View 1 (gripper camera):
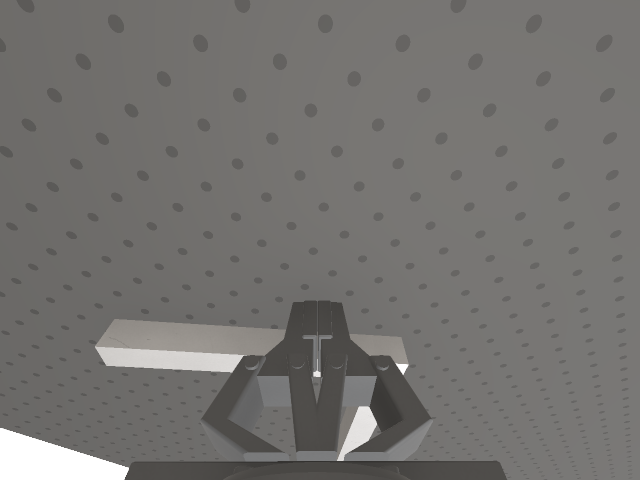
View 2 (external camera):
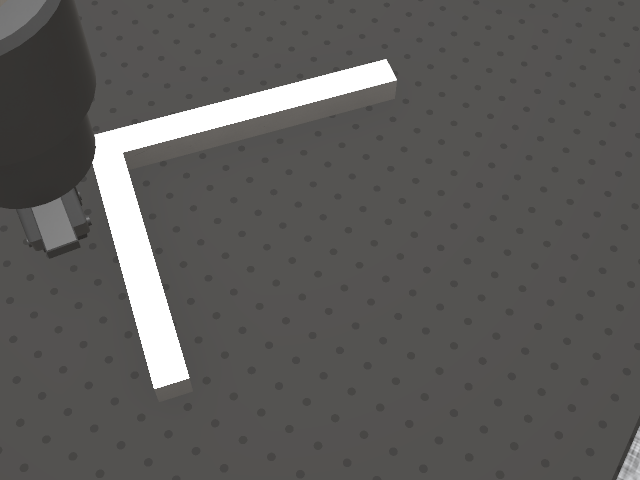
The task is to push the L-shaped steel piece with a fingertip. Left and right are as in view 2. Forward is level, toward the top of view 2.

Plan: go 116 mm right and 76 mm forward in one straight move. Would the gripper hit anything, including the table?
Yes.
